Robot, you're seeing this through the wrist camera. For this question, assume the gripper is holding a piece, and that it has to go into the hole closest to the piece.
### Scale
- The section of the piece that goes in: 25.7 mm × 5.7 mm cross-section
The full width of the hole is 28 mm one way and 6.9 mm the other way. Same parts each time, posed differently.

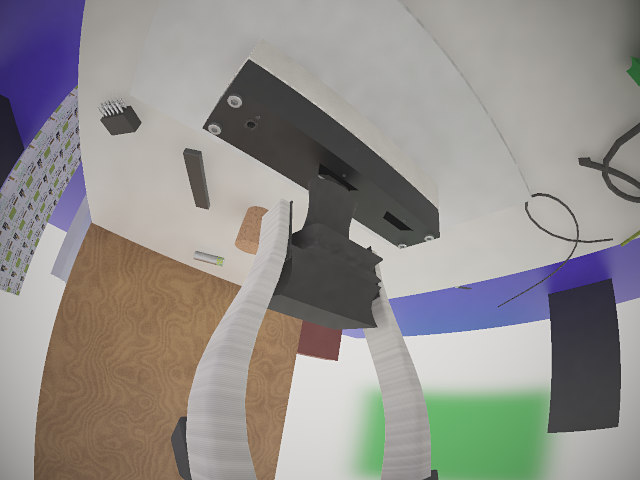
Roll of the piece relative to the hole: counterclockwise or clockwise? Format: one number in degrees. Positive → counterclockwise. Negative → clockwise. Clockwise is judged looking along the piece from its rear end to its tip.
0
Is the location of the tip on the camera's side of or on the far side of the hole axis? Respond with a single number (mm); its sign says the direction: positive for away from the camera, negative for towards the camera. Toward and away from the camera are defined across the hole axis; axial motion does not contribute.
0.0
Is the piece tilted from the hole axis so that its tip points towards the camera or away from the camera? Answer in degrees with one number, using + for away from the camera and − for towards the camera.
0
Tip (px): (335, 182)
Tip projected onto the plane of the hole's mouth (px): (335, 179)
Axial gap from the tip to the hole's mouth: 1.5 mm

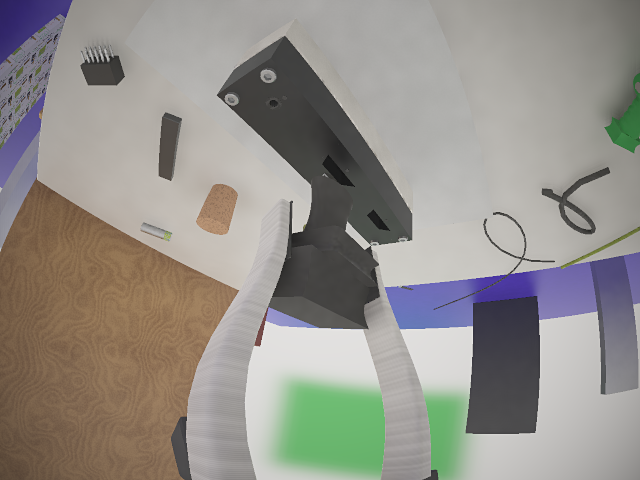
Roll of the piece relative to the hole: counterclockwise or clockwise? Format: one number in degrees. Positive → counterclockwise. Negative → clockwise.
0
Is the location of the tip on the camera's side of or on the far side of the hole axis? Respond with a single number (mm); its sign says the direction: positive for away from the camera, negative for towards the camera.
-0.3
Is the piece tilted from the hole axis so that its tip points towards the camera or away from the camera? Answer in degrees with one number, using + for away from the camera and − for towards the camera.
0
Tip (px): (334, 181)
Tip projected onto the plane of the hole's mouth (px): (336, 172)
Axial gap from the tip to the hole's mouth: 6.0 mm

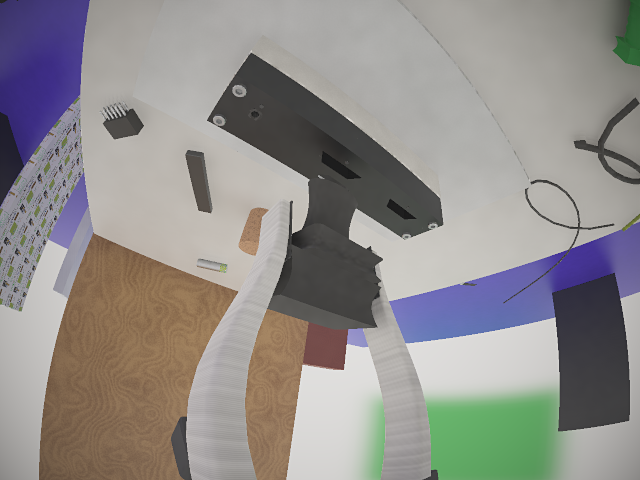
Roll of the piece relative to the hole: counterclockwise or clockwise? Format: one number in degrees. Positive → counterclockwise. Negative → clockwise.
-1
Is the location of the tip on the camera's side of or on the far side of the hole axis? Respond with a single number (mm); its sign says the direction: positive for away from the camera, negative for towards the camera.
1.8
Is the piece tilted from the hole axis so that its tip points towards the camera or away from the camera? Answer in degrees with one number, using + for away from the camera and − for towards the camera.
-2
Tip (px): (335, 182)
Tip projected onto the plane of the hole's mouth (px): (337, 169)
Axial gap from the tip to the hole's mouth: 8.5 mm

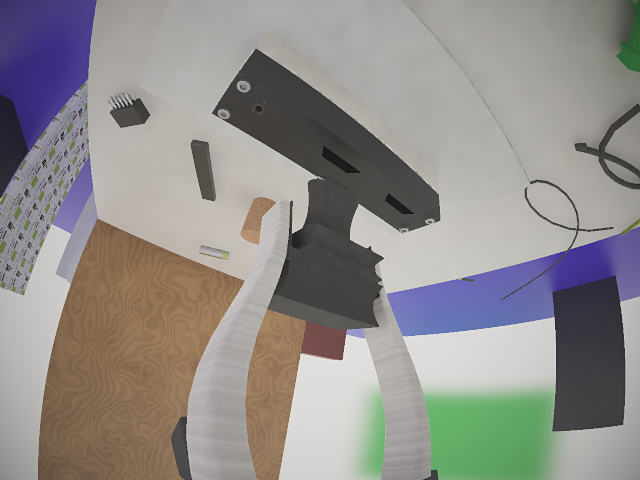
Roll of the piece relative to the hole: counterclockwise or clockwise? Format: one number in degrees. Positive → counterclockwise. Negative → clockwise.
3
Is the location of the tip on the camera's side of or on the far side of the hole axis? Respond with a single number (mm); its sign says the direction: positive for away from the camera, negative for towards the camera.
0.0
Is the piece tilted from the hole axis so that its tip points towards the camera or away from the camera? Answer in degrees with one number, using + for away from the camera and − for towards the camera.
0
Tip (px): (335, 182)
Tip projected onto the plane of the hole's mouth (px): (339, 162)
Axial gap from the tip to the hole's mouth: 14.1 mm

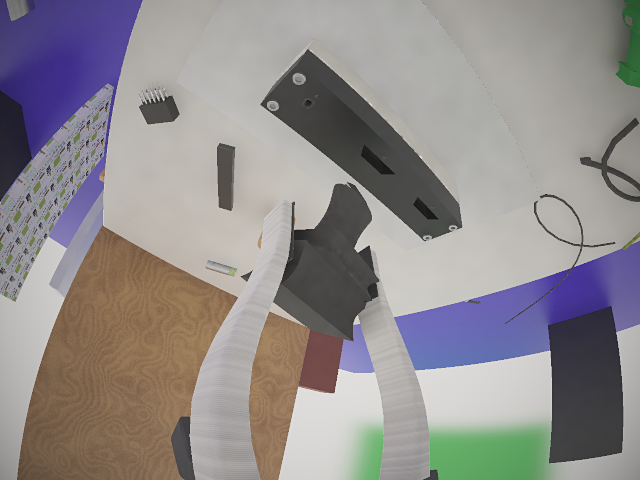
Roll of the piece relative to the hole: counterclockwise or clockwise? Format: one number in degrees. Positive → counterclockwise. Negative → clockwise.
-12
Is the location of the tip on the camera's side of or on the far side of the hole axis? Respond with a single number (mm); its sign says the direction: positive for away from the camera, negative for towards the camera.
1.8
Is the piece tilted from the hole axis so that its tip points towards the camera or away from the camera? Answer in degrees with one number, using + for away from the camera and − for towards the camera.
-3
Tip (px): (358, 193)
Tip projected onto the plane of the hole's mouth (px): (362, 163)
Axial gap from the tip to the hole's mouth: 24.5 mm
